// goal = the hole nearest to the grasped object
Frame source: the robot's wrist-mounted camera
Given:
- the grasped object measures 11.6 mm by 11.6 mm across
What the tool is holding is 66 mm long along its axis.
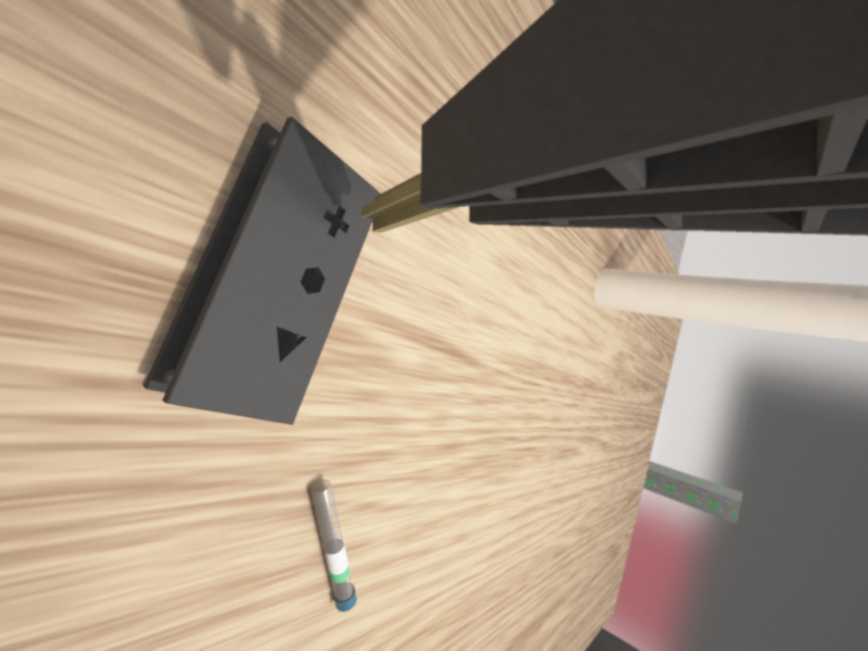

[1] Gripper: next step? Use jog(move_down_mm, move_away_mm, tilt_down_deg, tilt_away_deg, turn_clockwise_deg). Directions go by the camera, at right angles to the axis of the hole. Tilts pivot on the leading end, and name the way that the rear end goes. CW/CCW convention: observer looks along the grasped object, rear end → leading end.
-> jog(2.7, 0.0, 9, 20, 18)
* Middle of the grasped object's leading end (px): (377,215)
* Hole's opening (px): (336,221)
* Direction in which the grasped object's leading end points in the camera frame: [-0.50, -0.06, 0.87]
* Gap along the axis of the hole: 22.2 mm
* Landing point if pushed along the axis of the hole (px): (336,214)
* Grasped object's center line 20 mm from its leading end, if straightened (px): (421,216)
